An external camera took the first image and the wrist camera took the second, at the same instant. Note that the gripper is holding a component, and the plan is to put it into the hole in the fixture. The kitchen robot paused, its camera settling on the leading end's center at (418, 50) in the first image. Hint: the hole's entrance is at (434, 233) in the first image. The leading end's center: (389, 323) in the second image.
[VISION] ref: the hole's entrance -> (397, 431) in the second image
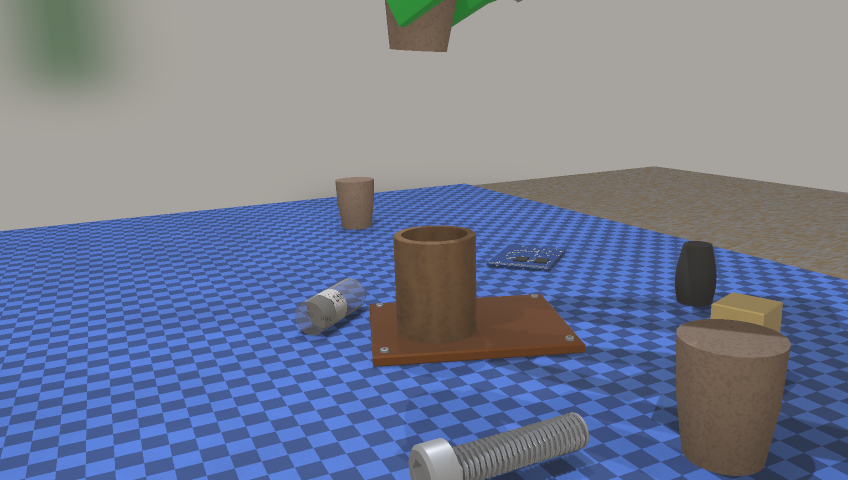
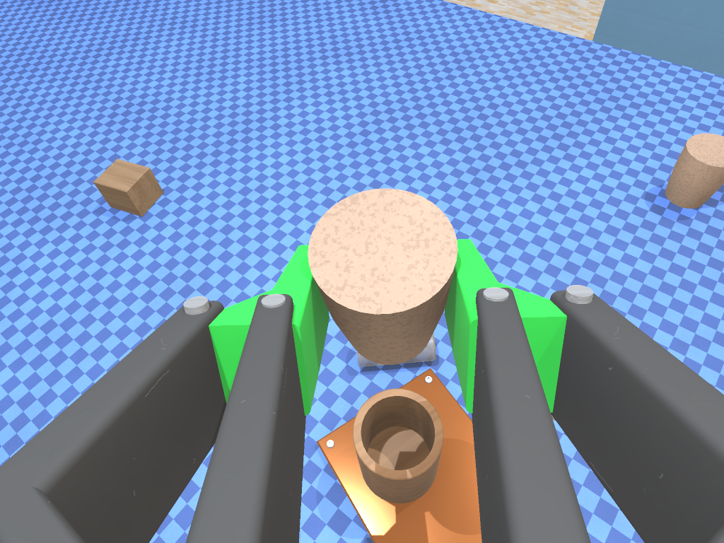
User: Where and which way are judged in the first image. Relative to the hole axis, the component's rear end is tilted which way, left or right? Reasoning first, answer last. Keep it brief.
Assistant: Leading end at (418, 50)
10 mm back along its center line: (419, 26)
If it were straight, that would be at (417, 26)
The difference has a component of 1.8 px right
At about 2.29 px/mm, that's 1.8 / 2.29 = 0.8 mm
Its rear end leans asin(0.8 / 10) = 5° that way, so its leading end points left
So: right
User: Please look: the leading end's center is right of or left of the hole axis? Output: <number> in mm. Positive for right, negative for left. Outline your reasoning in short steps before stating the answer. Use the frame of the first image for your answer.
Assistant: Leading end at (418, 50), hole at (434, 233)
Gap along the axis ≈ 82.9 mm
Pushed straight in, it lands at (423, 233)
Its miss has a component of 10.7 px left
Scale that way ≈ 2.14 px/mm
Offset = 10.7 / 2.14 = 5.0 mm
So: -5.0
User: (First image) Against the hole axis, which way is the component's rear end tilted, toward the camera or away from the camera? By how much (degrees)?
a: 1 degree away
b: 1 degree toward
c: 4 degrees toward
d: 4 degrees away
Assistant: c
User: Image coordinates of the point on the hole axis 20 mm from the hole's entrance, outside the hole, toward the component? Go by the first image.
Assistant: (433, 191)
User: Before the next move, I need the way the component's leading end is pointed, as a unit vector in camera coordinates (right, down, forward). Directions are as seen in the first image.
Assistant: [-0.05, 0.96, 0.29]
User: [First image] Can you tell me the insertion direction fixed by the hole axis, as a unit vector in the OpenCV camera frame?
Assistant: [0.03, 0.97, 0.23]
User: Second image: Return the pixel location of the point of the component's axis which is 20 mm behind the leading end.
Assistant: (386, 291)
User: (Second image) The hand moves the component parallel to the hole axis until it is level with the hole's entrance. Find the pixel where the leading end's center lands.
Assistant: (393, 420)
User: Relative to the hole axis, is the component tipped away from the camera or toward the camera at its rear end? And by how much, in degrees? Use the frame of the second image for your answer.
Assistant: toward, 6 degrees
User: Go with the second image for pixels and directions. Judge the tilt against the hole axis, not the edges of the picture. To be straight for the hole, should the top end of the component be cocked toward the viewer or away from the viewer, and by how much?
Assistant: Away from the viewer, 6°
